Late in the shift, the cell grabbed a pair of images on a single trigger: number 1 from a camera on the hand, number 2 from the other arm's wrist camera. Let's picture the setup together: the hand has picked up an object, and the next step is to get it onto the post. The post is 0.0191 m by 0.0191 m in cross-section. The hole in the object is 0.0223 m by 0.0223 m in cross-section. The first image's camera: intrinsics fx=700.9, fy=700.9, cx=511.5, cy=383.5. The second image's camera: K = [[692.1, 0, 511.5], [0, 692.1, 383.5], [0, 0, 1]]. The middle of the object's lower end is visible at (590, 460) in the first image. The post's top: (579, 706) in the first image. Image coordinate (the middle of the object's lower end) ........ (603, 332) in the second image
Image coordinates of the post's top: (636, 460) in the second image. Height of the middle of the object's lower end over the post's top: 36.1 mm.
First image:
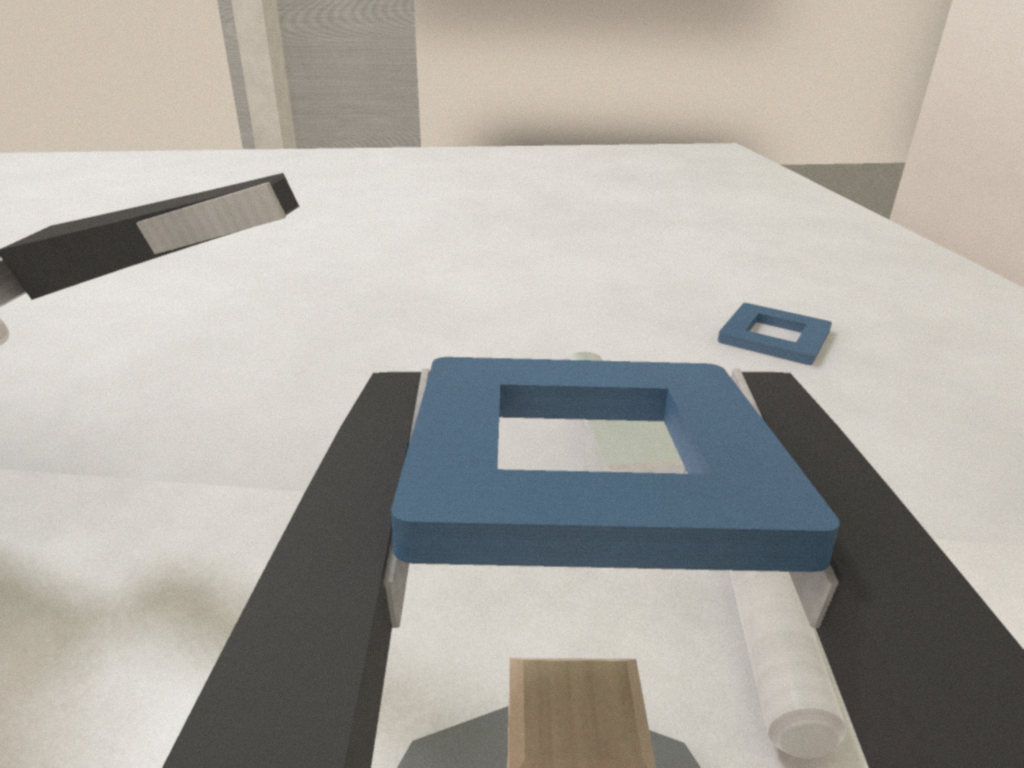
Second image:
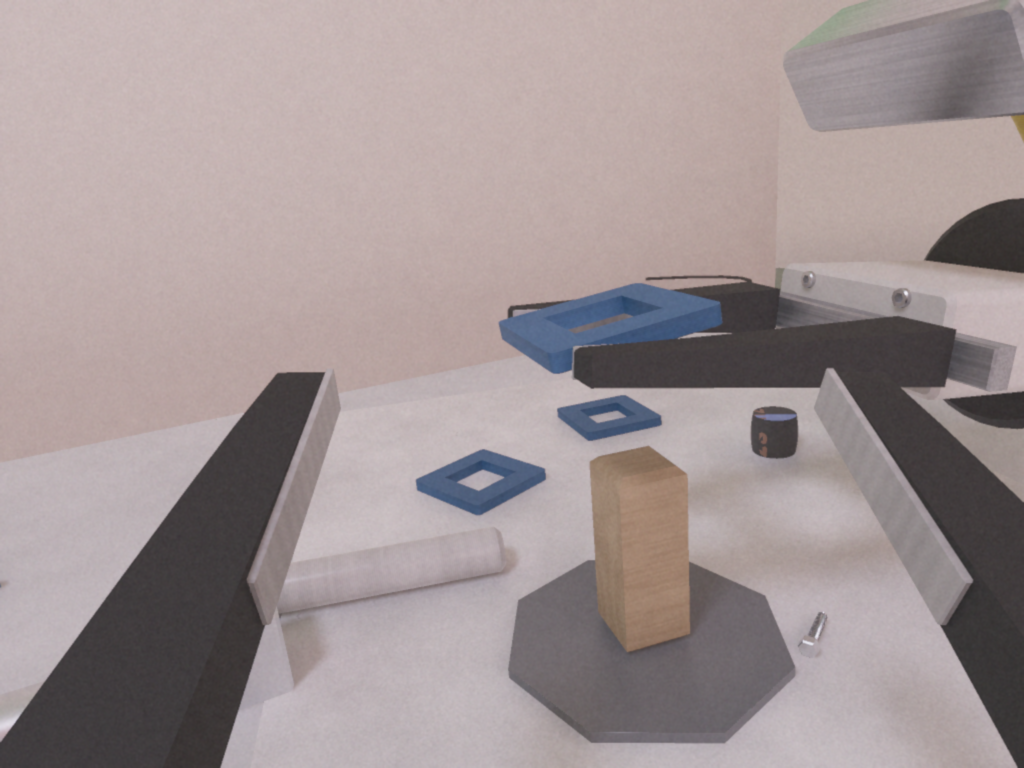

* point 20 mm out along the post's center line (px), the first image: (588, 603)
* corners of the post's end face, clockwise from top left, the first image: (523, 660), (626, 660), (642, 760), (524, 759)
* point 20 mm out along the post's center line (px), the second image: (633, 389)
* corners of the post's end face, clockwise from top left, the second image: (598, 456), (648, 445), (676, 465), (622, 477)
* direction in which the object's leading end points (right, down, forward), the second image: [0.21, 0.93, 0.31]
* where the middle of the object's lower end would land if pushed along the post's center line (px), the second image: (610, 466)
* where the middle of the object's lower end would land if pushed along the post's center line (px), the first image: (573, 659)
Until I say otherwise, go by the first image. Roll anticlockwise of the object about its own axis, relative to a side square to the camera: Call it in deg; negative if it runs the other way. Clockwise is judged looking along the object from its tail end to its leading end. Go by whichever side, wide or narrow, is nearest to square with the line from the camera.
8.3
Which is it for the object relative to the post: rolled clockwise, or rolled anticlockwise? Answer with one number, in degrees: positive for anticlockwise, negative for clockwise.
0.0
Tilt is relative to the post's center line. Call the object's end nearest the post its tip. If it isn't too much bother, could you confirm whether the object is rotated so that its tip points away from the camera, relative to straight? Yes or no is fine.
No
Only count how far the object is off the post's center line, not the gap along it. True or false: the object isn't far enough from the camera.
False
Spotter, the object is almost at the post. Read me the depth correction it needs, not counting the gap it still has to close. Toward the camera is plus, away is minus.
+7.5 mm
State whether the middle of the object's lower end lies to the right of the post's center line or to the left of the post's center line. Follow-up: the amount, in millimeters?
left, 1.4 mm
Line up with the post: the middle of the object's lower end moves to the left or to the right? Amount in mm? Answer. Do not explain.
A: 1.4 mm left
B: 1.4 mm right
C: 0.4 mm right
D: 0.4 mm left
B
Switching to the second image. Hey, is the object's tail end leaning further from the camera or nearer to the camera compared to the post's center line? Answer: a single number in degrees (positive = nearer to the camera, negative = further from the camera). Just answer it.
2.1
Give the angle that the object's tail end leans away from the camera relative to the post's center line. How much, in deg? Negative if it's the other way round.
-2.1
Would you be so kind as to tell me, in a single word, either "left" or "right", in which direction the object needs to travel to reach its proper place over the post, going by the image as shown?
right
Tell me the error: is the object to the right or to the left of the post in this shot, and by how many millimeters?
To the left, 6.9 millimeters
